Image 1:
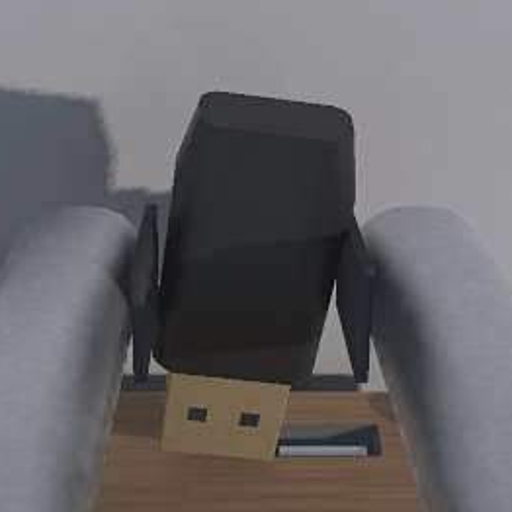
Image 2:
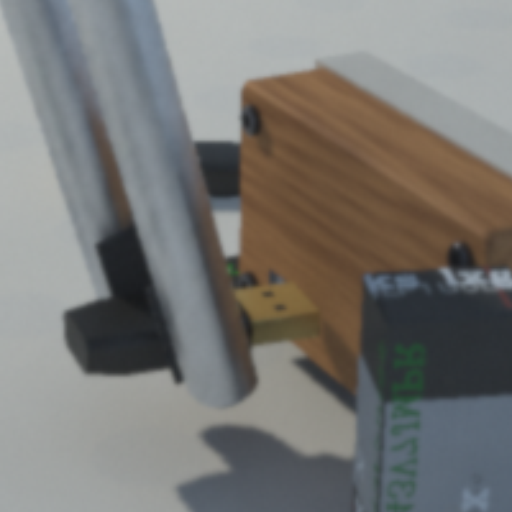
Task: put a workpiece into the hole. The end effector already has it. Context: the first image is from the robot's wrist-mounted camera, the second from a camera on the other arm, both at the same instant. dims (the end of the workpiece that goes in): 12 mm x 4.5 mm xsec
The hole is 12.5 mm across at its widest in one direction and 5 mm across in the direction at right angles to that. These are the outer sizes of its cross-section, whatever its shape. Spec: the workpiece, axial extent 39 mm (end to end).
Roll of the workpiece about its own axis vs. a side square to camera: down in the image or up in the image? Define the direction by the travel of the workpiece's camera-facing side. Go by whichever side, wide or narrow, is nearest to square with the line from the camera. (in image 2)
Down

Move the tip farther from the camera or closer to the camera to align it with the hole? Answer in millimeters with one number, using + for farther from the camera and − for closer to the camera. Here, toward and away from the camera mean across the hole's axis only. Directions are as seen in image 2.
11.7

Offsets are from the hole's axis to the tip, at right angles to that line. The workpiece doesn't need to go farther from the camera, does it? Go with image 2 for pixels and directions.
Yes, it does.

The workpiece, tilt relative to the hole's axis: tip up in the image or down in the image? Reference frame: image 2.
Down

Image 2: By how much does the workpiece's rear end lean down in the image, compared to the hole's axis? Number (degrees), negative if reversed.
-4

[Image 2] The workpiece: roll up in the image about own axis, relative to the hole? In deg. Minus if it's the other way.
0

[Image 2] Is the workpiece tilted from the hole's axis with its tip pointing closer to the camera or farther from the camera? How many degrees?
7 degrees closer

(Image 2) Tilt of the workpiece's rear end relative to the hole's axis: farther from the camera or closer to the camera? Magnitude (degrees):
7 degrees farther

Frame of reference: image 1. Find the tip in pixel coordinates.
(216, 441)

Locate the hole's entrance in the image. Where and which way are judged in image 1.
(322, 439)

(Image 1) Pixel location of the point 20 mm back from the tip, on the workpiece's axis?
(244, 291)

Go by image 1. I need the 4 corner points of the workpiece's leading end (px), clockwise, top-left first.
(160, 420), (271, 431), (272, 462), (158, 451)

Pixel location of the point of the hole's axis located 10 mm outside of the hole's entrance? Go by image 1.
(328, 370)

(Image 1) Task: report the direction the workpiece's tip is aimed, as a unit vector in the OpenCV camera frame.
[-0.14, 0.79, 0.60]

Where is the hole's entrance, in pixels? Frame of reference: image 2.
(286, 295)

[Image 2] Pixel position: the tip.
(306, 308)

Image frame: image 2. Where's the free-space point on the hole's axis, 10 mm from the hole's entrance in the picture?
(233, 307)

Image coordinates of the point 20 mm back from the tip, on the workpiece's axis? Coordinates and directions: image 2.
(188, 326)

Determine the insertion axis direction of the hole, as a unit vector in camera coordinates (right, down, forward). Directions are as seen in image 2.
[0.87, -0.25, 0.42]

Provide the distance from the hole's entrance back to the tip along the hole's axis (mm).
2.9

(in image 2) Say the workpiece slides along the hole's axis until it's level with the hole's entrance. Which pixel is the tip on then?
(322, 305)

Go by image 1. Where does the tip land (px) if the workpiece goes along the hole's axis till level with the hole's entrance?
(216, 460)
